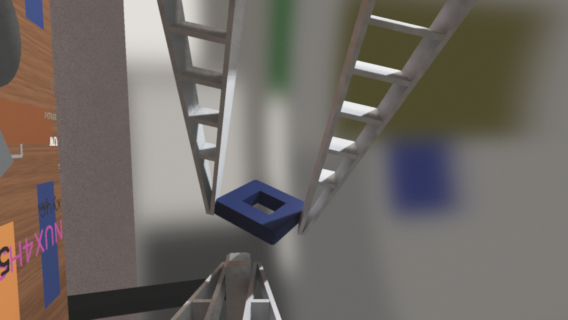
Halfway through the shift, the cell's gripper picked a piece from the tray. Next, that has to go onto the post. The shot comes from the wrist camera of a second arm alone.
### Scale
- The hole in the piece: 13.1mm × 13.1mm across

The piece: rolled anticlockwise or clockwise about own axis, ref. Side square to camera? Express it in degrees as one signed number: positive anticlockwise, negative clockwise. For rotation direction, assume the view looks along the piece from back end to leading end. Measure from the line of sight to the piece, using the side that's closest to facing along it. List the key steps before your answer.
Across its leading end, its midline runs from [234, 201] to [291, 230]
Square to the camera, that would run from [228, 207] to [295, 222]
So it's rolled about 27° clockwise
Answer: -27
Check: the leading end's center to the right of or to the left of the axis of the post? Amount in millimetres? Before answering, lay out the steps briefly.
Leading end at [261, 215], post at [237, 256]
Gap along the axis ≈ 13.1 mm
Pushed straight on, it lands at [262, 244]
Its miss has a component of 24.6 px to the right
Scale that way ≈ 2.51 px/mm
Offset = 24.6 / 2.51 = 9.8 mm
Answer: right, 9.8 mm
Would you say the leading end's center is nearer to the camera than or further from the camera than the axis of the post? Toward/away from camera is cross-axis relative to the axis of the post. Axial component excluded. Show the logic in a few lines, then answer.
Leading end at [261, 215], post at [237, 256]
Gap along the axis ≈ 13.1 mm
Pushed straight on, it lands at [262, 244]
Its miss has a component of 10.2 px further from the camera
Scale that way ≈ 1.15 px/mm
Offset = 10.2 / 1.15 = 8.9 mm
Answer: further
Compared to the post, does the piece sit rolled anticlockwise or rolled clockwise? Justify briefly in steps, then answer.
Across its leading end, its midline runs from [234, 201] to [291, 230]
Matched to the post, that would run from [227, 210] to [295, 219]
So it's rolled about 34° clockwise
Answer: clockwise
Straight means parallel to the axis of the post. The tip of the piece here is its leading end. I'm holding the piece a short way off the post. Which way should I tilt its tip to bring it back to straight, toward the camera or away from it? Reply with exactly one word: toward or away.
toward
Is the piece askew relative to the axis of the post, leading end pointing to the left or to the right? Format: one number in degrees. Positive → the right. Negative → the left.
-11
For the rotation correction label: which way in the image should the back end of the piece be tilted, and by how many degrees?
Left, 11°
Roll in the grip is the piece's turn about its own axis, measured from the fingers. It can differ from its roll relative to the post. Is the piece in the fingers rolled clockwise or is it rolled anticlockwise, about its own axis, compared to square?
clockwise
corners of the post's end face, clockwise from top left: [230, 253], [246, 252], [246, 260], [229, 261]
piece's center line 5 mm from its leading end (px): [264, 204]
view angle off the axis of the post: 63°
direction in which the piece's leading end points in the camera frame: [-0.21, 0.91, 0.36]
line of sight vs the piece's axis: 58°
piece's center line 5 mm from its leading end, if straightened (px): [261, 203]
